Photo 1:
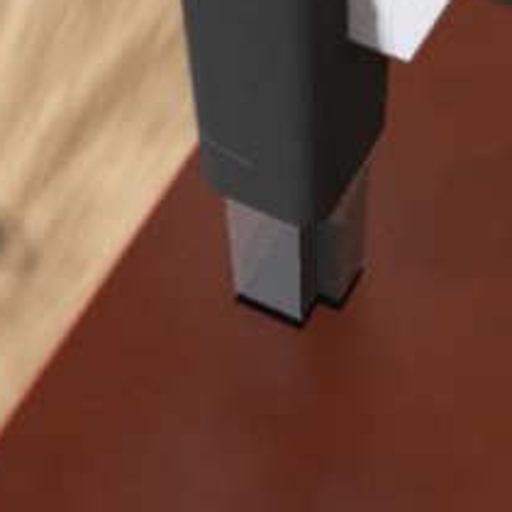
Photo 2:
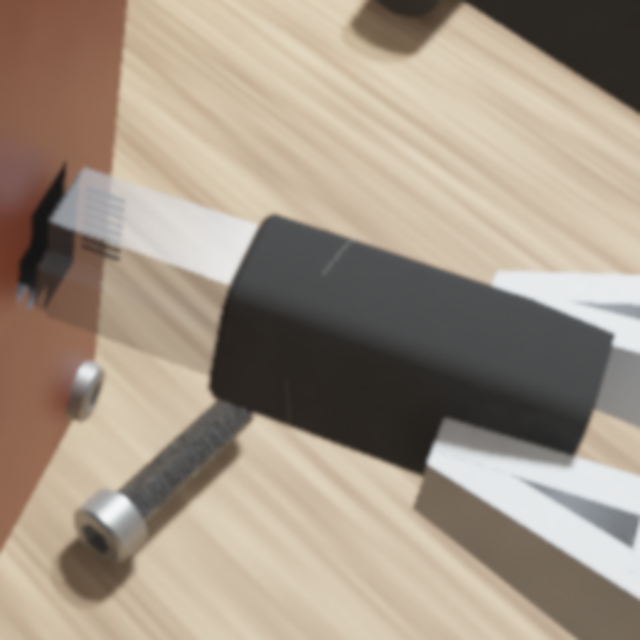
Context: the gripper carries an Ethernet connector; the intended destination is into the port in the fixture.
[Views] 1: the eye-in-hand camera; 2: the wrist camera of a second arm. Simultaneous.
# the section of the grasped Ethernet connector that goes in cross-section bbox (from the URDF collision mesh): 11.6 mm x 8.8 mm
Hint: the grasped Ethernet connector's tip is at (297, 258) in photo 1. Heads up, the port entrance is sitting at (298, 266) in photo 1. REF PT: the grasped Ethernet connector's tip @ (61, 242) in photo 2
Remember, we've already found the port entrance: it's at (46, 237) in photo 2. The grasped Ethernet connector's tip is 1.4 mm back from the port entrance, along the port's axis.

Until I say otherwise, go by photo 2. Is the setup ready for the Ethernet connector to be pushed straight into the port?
Yes. It's lined up and straight, so guide it straight in.
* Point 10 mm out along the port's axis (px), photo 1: (296, 200)
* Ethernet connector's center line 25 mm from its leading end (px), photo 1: (292, 62)
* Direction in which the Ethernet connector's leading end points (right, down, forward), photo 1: [0.00, 0.41, 0.91]
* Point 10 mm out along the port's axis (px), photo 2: (160, 277)
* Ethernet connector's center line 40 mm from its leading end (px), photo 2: (561, 418)
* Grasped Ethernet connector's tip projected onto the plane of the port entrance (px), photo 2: (46, 236)
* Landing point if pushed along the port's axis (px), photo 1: (297, 266)
